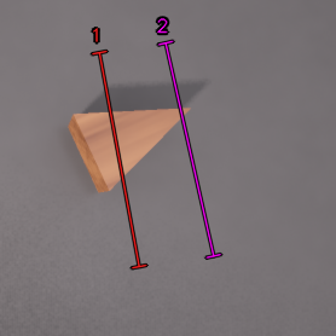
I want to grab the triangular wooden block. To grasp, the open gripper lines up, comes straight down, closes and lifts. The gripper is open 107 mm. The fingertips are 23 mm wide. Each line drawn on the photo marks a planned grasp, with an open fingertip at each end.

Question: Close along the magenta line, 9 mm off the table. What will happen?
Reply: It's held firmly, and lifts cleanly.
